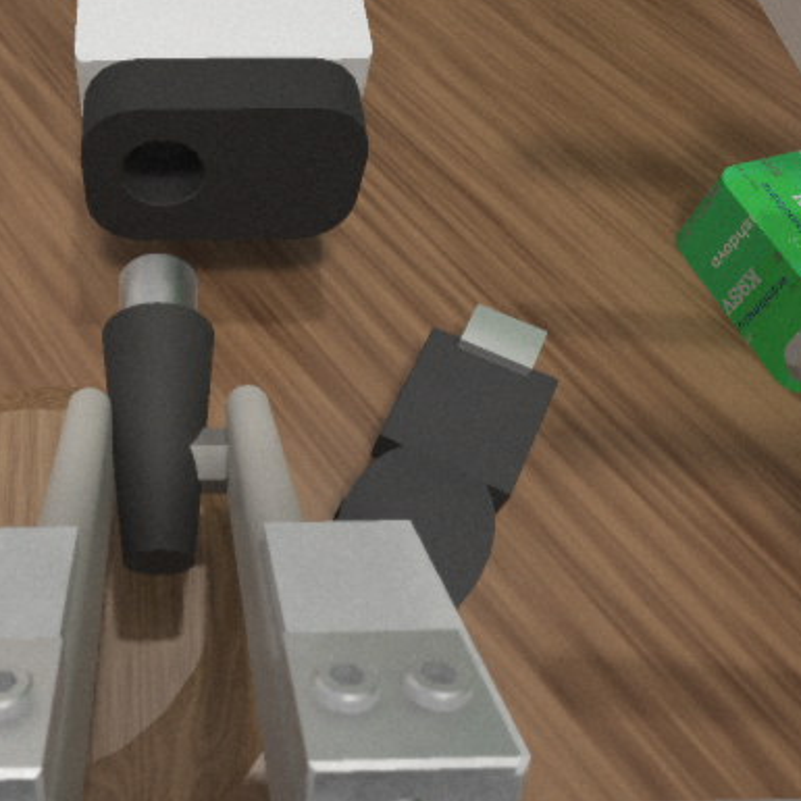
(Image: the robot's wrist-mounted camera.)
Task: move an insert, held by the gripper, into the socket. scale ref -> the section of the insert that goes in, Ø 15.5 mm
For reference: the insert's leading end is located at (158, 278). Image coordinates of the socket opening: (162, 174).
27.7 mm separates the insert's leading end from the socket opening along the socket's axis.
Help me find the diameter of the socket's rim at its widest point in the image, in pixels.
82 px

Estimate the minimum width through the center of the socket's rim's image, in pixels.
63 px

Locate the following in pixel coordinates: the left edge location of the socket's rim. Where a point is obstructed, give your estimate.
(121, 174)

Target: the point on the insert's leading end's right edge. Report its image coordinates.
(195, 278)

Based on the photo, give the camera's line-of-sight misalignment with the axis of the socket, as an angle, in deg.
43°

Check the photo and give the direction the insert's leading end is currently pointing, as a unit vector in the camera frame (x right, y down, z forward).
[-0.02, -0.88, 0.47]

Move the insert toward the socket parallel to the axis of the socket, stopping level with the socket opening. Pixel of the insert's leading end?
(157, 178)

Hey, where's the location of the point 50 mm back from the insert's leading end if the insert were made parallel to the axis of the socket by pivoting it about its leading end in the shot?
(160, 507)

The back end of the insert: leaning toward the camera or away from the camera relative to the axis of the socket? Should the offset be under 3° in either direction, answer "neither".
neither

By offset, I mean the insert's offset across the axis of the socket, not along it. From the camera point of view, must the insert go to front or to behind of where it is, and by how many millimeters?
To front, 1 mm

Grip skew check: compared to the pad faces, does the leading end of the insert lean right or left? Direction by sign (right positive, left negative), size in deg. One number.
0

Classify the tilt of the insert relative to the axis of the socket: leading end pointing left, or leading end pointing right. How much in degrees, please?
0°
